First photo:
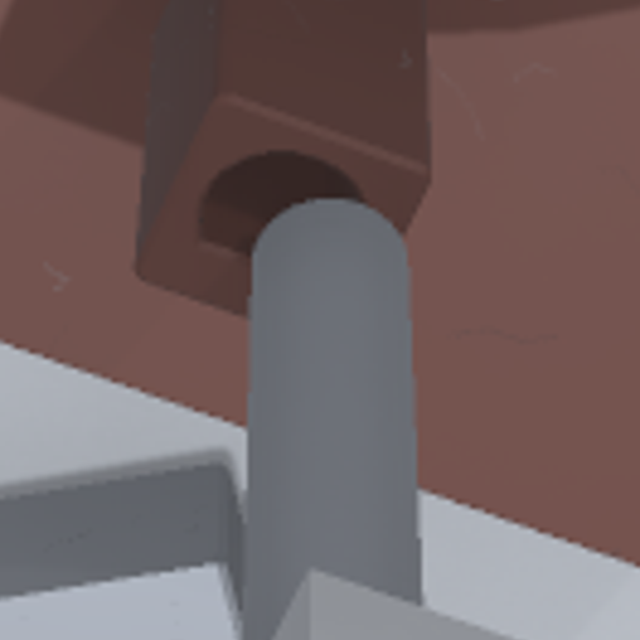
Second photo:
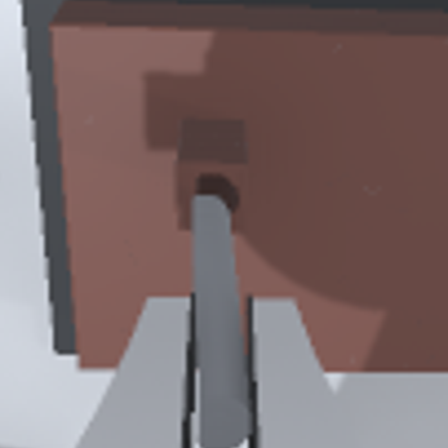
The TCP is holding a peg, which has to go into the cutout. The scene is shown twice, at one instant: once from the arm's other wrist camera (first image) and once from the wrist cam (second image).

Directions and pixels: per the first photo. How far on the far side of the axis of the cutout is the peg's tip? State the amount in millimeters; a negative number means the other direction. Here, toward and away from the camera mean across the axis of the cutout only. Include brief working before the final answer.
The first photo: tip at (330, 267), cutout at (282, 227)
The second photo: tip at (205, 217), cutout at (212, 198)
Let g be the gap along the axis, d the offset away from the first photo's camera, and s the offset to the right in the first photo
s ≈ 2.8 mm
In the first photo it looks 2.2 mm out along the axis: 0.53 g + 0.85 d - 0.01 s = 2.2
In the second photo it looks -1.1 mm across the axis (right is positive): -0.92 d + 0.4 s = -1.1
Solving: g = 0.3 mm, d = 2.4 mm
Final answer: 2.4
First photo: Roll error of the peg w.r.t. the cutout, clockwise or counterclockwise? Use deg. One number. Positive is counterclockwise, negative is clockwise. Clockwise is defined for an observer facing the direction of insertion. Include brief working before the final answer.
Across its tip, its midline runs from (258, 240) to (401, 293)
Matched to the cutout, that would run from (258, 240) to (401, 293)
So it's rolled about 0°
Final answer: 0
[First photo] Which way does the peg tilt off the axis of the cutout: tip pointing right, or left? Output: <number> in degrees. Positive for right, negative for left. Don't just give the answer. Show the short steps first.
Tip at (330, 267)
20 mm back along its center line: (332, 464)
If it were straight, that would be at (328, 475)
The difference has a component of 2.9 px right
At about 19.1 px/mm, that's 2.9 / 19.1 = 0.2 mm
Its back end leans asin(0.2 / 20) = 1° that way, so its tip points left
Final answer: -1
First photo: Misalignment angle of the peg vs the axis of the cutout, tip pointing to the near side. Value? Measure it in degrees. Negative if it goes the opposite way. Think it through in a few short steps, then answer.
Tip at (330, 267)
20 mm back along its center line: (332, 464)
If it were straight, that would be at (328, 475)
The difference has a component of 11.7 px to the near side
At about 15.81 px/mm, that's 11.7 / 15.81 = 0.7 mm
Its back end leans asin(0.7 / 20) = 2° that way, so its tip points to the far side
Final answer: -2
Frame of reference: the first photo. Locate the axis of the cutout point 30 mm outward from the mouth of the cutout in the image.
(273, 550)
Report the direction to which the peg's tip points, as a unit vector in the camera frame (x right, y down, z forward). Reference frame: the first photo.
[-0.01, -0.39, 0.92]
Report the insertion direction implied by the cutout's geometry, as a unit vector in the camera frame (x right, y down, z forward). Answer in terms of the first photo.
[0.00, -0.42, 0.91]
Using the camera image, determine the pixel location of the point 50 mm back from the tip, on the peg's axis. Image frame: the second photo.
(213, 342)
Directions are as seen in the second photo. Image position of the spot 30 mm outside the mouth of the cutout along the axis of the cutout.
(210, 266)
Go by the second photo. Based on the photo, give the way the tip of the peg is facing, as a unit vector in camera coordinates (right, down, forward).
[-0.09, -0.55, 0.83]
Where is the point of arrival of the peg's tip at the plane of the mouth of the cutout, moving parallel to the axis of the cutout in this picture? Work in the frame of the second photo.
(205, 216)
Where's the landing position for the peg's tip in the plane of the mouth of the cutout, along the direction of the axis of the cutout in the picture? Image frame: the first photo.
(330, 264)
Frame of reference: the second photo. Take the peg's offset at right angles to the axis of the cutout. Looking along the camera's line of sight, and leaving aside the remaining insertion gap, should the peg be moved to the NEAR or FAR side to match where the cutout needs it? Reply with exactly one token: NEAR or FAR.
NEAR
